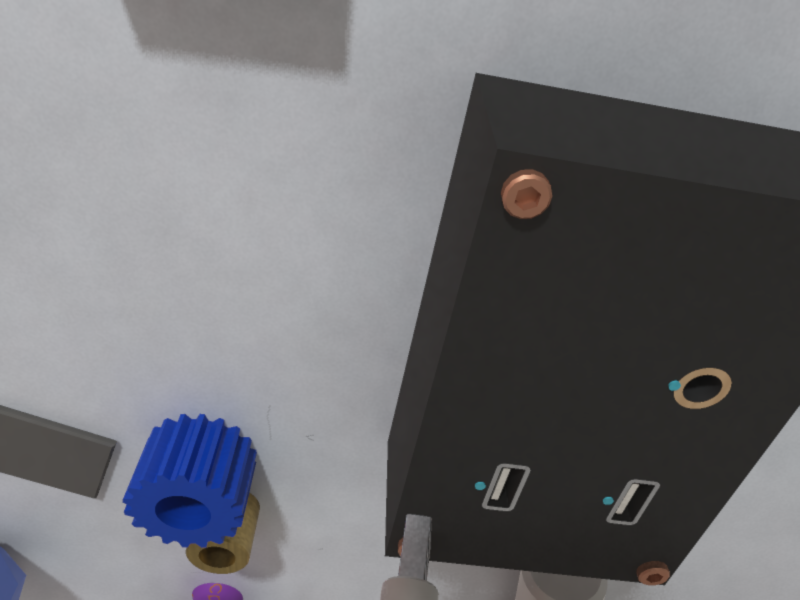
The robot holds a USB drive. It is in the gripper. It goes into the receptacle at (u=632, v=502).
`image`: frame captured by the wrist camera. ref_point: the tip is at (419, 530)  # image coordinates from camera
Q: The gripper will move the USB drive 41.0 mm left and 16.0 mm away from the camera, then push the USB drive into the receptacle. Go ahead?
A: No. That move goes the wrong way. Tilt the USB drive's back end 9° right and 6° towards the camera, pivoting on its tip. Turn it 10° clockwise, as seen from its back end. Shift the USB drive 41.0 mm right and 16.0 mm away from the camera. Then guide it straight in.
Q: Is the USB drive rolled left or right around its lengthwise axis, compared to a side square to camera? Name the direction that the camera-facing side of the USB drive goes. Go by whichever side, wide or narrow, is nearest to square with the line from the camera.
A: left
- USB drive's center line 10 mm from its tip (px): (412, 584)
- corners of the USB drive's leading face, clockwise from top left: (406, 512), (432, 516), (430, 547), (407, 544)
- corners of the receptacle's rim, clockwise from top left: (632, 482), (655, 484), (632, 522), (610, 519)
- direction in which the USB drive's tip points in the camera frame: [0.14, -0.69, 0.71]
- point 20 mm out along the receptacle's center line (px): (663, 596)
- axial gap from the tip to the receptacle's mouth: 11.1 mm
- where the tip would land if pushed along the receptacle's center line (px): (418, 481)
